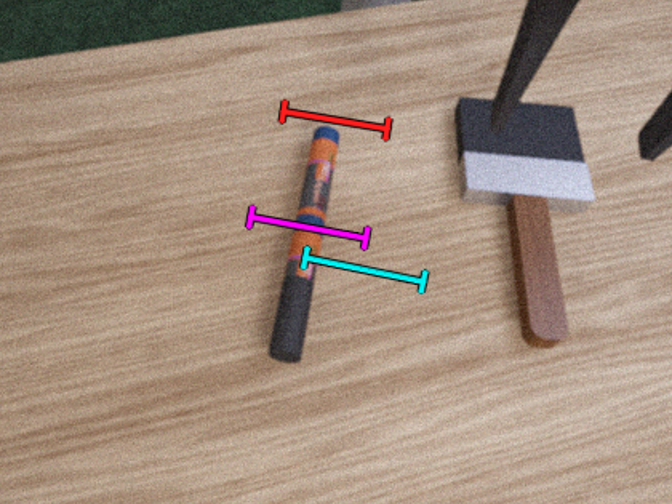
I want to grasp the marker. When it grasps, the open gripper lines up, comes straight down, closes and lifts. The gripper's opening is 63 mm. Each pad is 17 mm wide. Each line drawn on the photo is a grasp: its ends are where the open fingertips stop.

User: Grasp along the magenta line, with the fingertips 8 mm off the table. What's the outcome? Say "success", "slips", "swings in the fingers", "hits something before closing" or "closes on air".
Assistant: success
